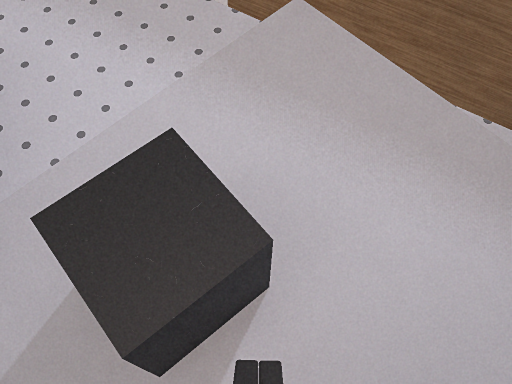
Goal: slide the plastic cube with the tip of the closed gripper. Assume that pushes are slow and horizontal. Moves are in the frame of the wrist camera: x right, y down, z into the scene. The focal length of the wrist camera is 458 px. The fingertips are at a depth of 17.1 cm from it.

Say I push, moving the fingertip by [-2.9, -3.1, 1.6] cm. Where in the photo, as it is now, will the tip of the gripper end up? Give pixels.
[187, 285]

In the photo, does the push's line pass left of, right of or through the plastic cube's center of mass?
Through it

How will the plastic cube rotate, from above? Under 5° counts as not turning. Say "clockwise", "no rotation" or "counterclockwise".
no rotation

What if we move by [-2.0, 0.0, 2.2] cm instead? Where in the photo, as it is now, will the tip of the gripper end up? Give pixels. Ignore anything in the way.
[211, 357]
